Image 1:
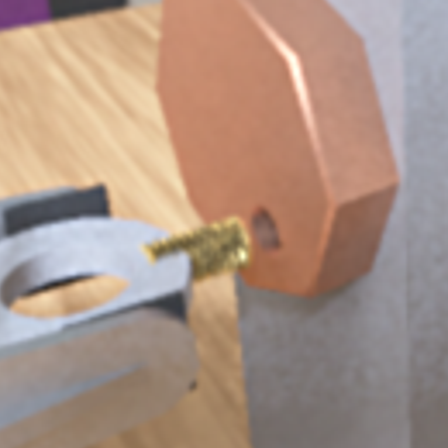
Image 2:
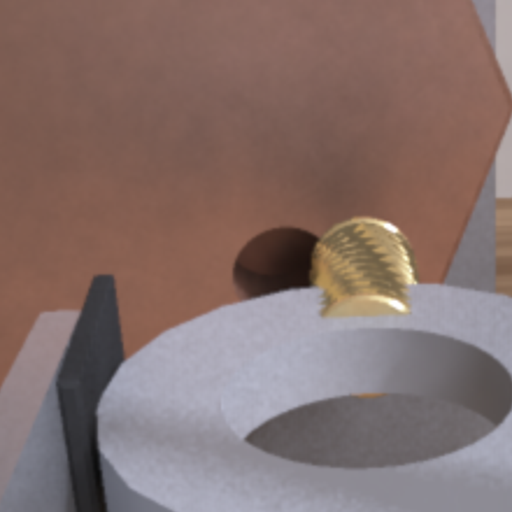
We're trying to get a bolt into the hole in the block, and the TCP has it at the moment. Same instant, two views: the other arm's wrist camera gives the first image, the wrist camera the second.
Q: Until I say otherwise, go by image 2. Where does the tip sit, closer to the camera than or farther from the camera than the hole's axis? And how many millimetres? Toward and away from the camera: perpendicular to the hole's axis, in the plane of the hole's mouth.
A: Closer, 2.5 mm
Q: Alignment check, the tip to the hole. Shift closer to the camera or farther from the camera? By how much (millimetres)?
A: Farther, 2.5 mm
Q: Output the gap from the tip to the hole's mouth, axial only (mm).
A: 8.6 mm
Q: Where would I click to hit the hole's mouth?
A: (285,275)
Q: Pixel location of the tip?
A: (363,264)
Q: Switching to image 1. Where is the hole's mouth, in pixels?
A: (265,231)
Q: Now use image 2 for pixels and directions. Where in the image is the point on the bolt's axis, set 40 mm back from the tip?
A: (374,494)
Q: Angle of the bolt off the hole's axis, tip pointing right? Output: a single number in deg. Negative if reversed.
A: +7
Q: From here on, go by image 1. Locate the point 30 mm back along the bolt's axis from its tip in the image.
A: (74,293)
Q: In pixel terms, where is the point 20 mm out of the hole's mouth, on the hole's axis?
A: (169,268)
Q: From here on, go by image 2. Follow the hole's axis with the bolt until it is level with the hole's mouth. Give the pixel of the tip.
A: (350,230)
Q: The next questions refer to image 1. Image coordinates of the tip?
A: (242,242)
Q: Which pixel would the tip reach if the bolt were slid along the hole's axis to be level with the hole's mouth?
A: (283,226)
